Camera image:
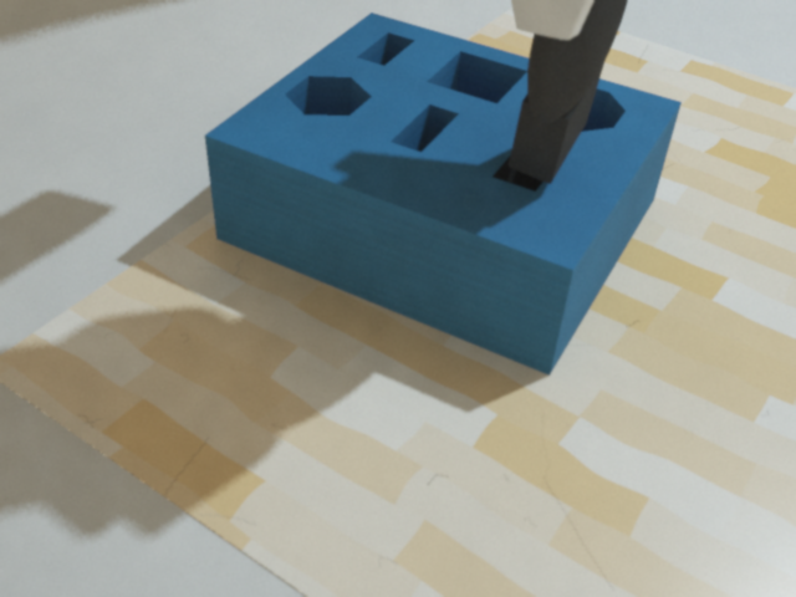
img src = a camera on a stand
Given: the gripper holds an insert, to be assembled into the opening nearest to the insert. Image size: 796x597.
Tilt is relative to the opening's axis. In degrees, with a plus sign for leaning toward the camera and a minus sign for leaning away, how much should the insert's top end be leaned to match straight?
-14°

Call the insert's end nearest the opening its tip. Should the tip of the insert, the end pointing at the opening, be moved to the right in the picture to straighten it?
Yes

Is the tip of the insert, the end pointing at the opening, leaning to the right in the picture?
No

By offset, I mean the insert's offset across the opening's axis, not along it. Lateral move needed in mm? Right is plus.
-4.2 mm

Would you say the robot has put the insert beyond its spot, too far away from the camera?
No

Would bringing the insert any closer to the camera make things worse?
Yes

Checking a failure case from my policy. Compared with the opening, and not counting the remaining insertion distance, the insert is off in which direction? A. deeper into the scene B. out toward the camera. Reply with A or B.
B
